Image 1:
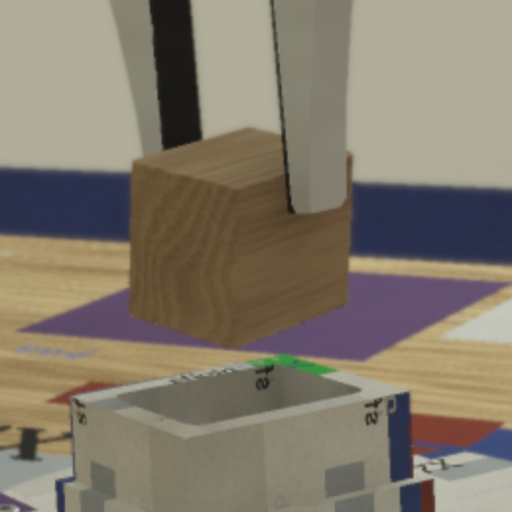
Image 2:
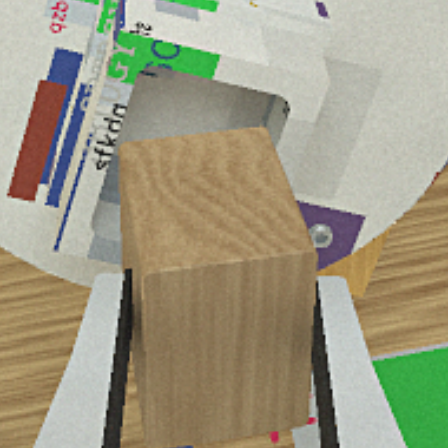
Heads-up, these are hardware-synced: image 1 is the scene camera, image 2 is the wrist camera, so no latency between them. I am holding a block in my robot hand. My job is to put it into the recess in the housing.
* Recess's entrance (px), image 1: (237, 393)
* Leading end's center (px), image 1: (239, 310)
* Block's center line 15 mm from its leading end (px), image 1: (241, 209)
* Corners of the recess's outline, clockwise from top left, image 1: (107, 396), (277, 362), (369, 390), (193, 427)
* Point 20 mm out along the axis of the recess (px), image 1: (230, 256)
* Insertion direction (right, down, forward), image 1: [0.05, 1.00, 0.05]
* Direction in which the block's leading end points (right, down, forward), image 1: [-0.01, 0.98, 0.18]
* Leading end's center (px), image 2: (193, 216)
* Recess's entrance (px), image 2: (188, 168)
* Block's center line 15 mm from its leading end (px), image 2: (216, 301)
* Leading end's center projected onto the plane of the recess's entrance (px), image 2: (190, 162)
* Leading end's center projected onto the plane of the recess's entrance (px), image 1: (243, 392)
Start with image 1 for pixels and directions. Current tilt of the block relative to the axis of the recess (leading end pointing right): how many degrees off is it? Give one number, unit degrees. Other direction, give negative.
-4.3
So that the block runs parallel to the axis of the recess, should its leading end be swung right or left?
Right
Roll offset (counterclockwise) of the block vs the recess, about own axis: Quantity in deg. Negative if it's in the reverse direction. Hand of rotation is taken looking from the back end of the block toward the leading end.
+16.7
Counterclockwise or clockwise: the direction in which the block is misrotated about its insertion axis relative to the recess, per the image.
counterclockwise
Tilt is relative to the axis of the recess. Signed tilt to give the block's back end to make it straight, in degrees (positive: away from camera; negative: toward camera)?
+7.3°
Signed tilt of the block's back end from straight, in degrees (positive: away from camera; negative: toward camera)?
-7.3°
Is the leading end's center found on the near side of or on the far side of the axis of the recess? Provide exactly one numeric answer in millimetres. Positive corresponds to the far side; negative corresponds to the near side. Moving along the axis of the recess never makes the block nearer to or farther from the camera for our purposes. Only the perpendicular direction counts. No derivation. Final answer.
+0.6
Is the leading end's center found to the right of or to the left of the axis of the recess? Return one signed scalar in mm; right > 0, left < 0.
+0.8
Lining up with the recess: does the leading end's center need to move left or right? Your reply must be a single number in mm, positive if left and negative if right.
+0.8
